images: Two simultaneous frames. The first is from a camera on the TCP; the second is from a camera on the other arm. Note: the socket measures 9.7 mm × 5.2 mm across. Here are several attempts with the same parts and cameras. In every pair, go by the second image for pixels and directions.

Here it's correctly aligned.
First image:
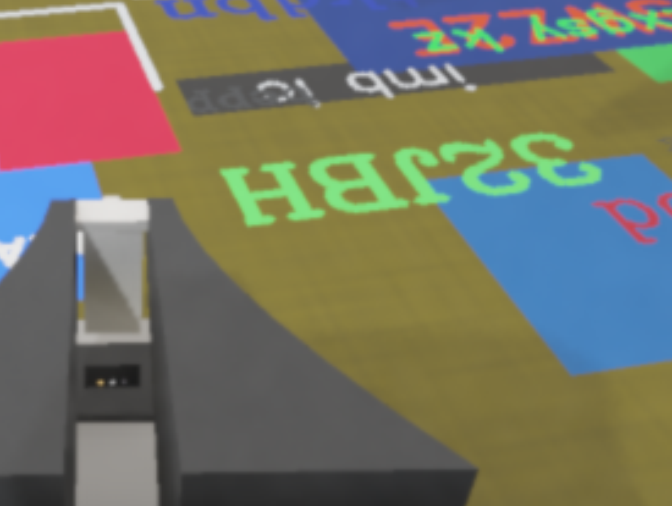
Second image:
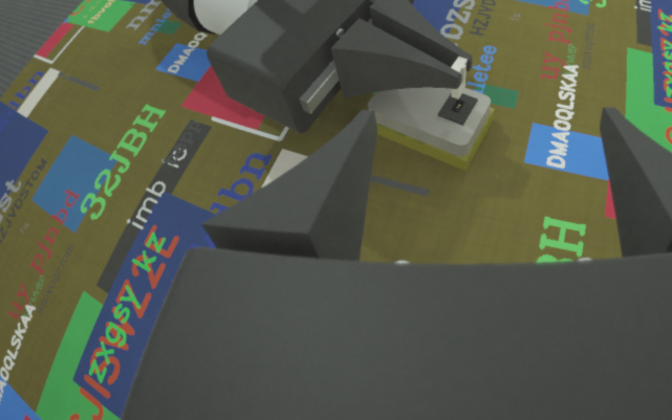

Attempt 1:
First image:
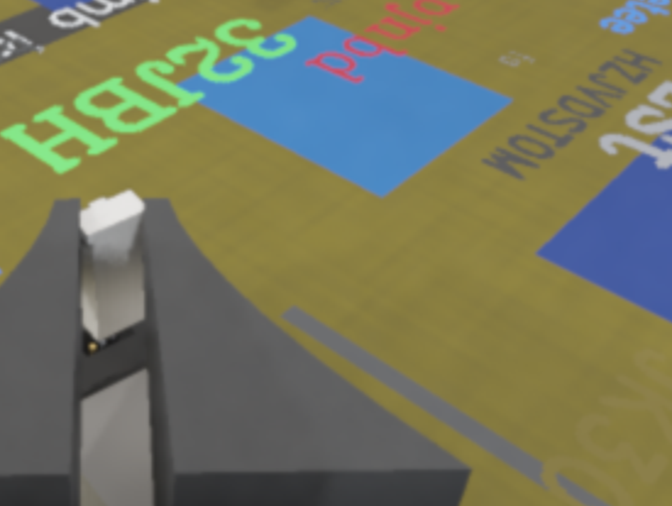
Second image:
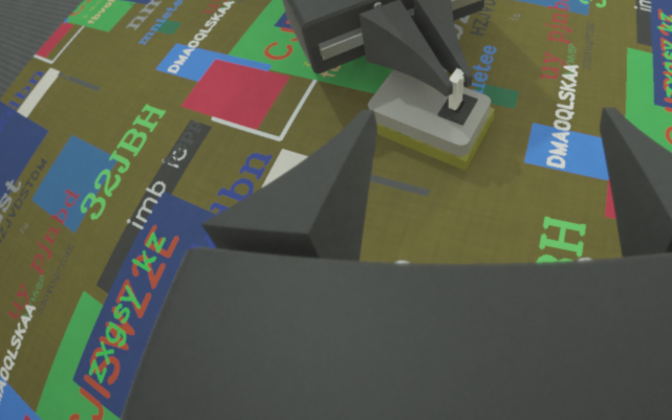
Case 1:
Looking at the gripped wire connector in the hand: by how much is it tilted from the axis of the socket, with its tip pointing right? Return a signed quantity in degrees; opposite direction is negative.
-1

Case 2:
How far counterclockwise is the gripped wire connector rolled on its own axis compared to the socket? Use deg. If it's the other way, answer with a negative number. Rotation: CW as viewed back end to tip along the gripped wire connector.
-1

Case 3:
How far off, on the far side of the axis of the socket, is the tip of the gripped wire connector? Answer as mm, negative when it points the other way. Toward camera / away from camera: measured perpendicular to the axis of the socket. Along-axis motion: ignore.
-1.0
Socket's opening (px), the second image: (457, 105)

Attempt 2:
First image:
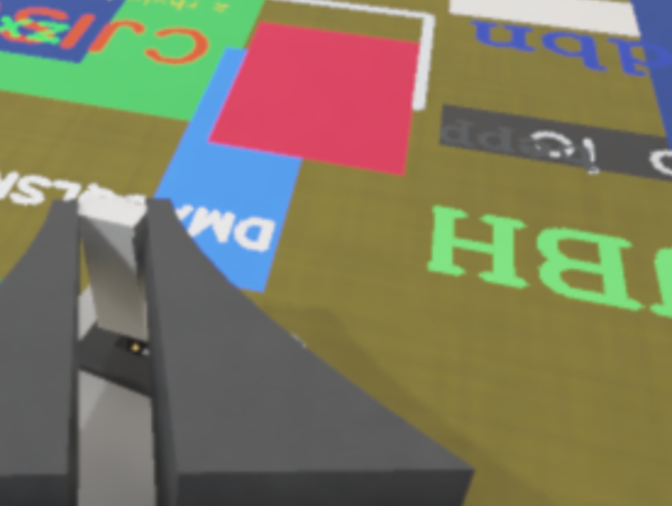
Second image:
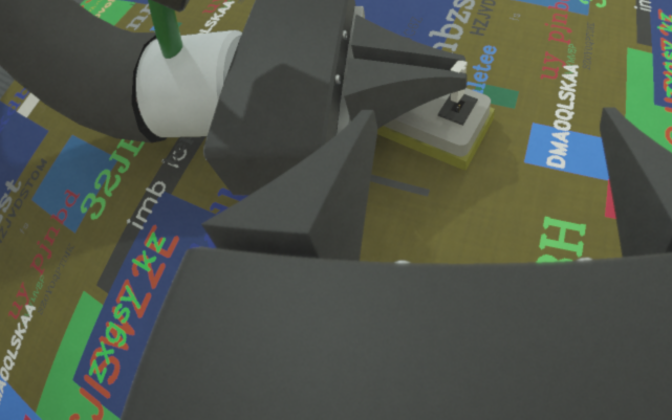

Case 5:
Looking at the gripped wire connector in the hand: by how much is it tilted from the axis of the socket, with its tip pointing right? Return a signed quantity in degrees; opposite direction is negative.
-1

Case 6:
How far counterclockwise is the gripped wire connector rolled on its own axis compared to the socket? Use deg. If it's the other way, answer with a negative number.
-1

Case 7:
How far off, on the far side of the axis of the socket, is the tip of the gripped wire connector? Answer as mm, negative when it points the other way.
2.9
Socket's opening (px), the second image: (457, 105)

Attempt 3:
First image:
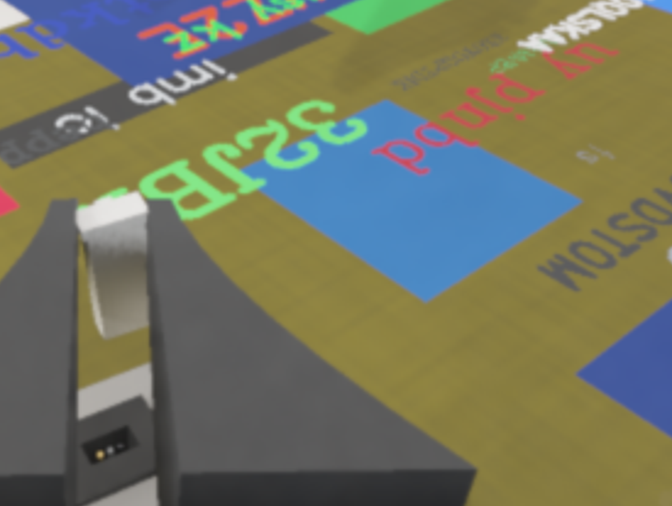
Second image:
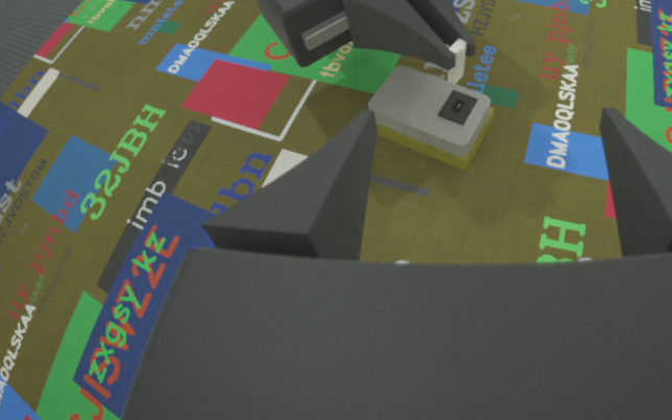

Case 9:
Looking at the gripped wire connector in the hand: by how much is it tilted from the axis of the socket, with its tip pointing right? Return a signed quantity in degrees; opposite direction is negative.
-3

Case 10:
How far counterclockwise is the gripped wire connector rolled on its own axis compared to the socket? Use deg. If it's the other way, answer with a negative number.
-6

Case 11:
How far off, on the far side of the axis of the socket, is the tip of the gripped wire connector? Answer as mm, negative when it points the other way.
-3.9
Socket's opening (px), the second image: (457, 105)
